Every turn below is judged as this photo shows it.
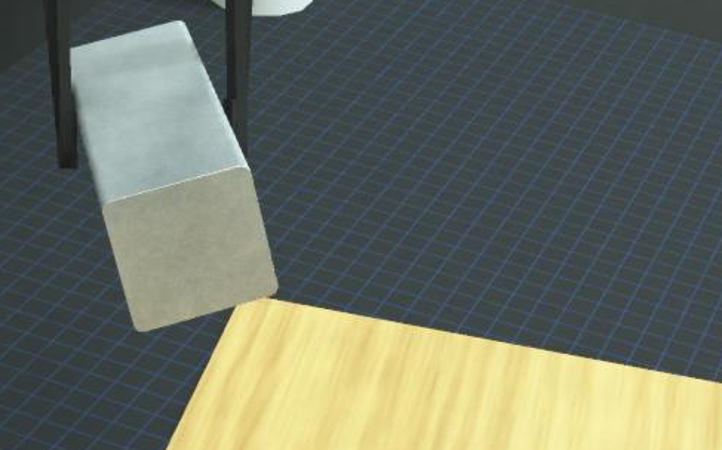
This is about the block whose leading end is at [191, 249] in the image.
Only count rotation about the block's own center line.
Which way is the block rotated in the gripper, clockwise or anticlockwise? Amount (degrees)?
anticlockwise, 15°

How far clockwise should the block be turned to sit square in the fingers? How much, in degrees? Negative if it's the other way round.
15
